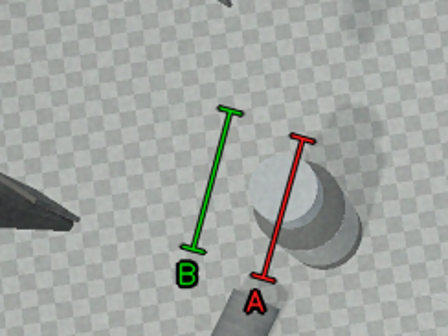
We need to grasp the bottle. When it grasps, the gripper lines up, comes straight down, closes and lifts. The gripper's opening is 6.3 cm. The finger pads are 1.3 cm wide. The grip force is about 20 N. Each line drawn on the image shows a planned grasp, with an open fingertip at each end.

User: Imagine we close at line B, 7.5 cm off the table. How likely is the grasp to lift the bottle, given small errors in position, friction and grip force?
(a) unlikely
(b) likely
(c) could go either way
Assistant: a
